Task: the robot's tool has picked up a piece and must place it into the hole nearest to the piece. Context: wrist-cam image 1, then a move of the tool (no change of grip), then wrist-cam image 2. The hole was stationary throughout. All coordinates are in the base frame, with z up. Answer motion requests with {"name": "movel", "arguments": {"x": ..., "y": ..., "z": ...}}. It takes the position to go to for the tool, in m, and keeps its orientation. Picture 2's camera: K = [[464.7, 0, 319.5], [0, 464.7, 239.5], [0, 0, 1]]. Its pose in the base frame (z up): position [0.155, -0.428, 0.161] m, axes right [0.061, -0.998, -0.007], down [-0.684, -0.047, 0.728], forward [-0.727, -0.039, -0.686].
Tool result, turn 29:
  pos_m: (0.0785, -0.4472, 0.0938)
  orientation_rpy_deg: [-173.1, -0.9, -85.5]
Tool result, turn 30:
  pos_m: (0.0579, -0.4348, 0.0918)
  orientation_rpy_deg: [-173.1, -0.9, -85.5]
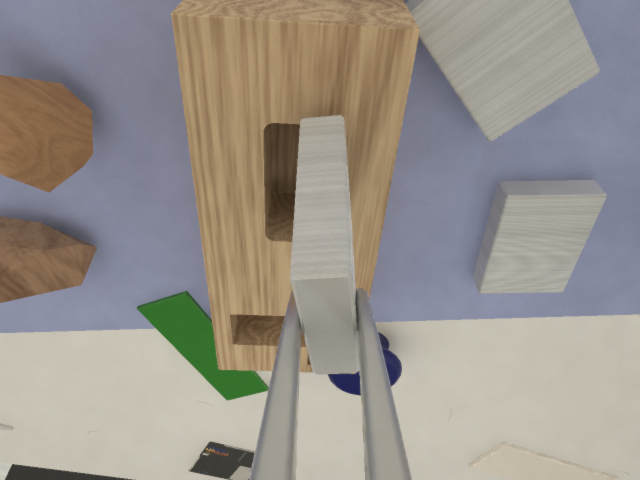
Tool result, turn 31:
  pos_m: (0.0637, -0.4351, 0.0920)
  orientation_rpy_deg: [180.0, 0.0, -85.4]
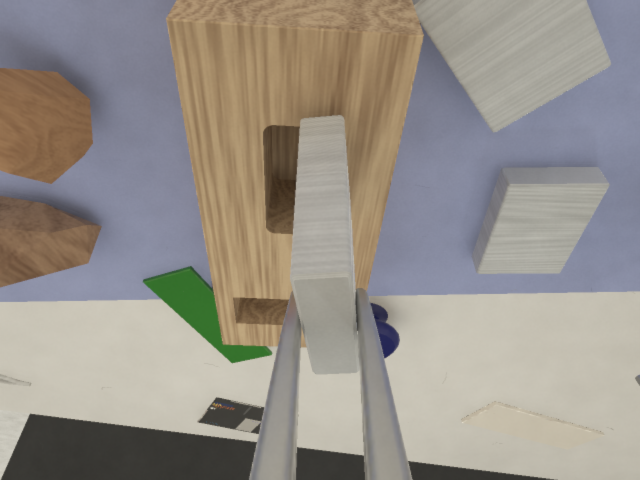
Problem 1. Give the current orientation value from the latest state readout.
[180.0, 0.0, -85.4]
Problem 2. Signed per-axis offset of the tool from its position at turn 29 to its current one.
(-0.0148, 0.0121, -0.0018)
